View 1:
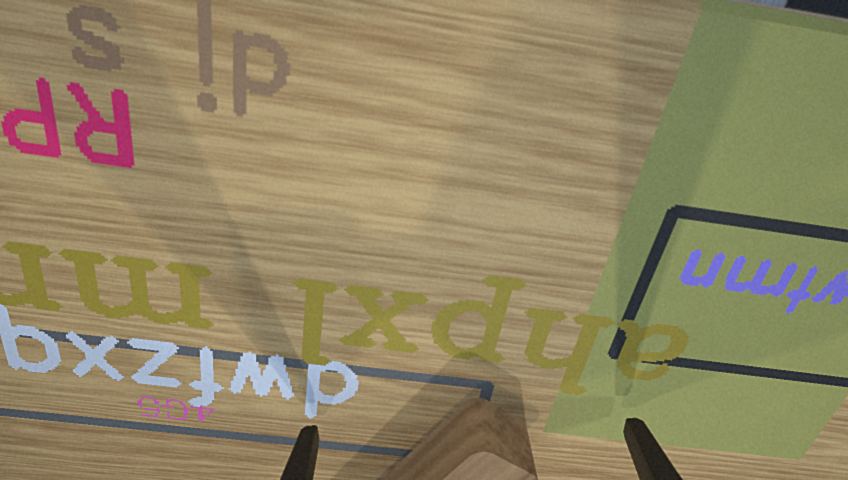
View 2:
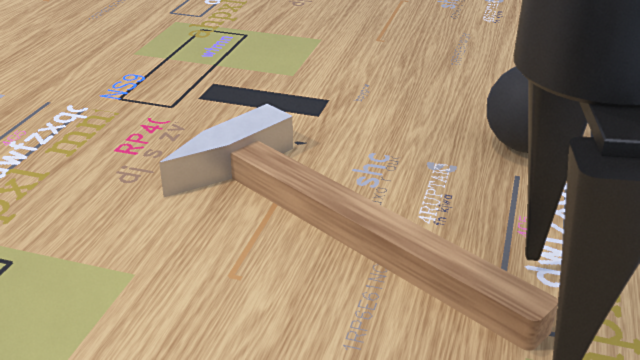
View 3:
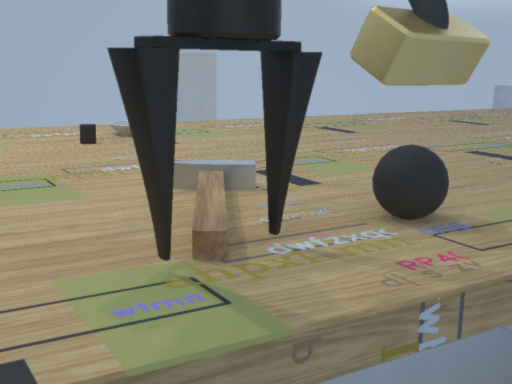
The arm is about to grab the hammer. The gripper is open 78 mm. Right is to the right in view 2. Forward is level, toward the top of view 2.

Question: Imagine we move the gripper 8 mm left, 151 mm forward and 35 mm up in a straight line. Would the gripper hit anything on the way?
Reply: Yes.
